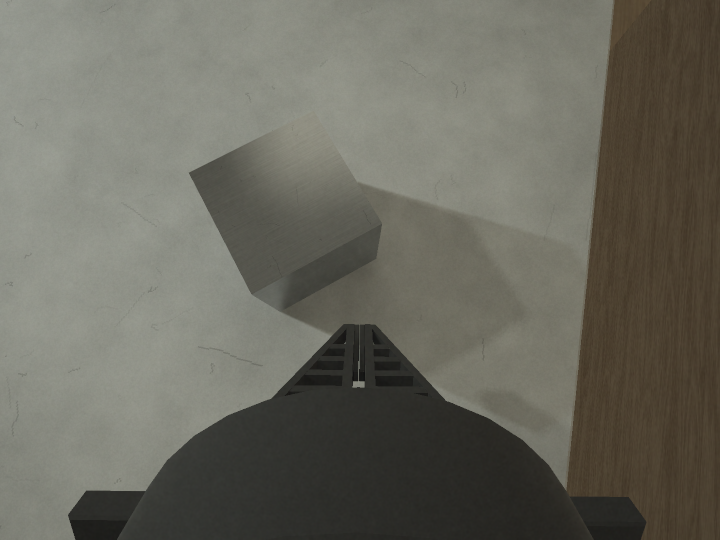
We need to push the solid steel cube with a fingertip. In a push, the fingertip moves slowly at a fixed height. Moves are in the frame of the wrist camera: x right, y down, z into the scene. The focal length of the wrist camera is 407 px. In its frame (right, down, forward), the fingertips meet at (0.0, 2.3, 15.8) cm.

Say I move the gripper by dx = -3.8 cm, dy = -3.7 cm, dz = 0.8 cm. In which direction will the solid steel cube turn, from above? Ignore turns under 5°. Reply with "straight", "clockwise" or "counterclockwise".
clockwise

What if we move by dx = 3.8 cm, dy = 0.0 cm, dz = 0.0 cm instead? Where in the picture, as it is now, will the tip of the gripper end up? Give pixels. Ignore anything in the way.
(456, 329)

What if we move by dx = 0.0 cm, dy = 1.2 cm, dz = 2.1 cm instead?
(359, 349)
